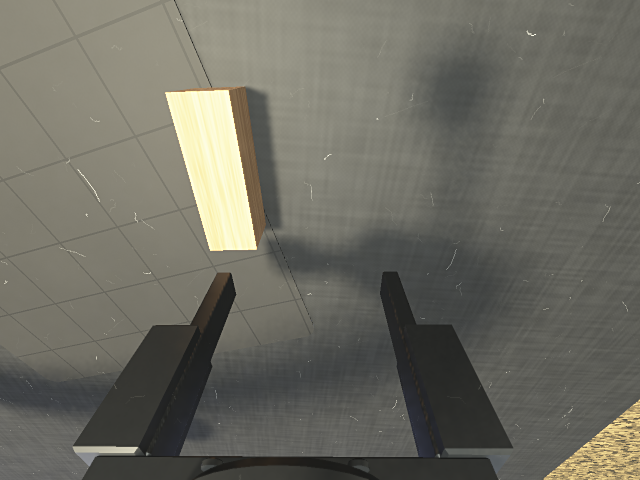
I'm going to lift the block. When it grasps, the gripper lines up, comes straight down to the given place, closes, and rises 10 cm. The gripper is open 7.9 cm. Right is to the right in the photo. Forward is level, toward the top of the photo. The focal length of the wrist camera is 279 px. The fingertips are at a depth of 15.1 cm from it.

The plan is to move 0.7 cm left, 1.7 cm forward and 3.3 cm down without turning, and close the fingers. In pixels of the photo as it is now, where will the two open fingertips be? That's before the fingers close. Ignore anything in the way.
(234, 225) and (363, 224)

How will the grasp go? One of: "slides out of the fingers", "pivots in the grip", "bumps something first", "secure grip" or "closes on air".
bumps something first
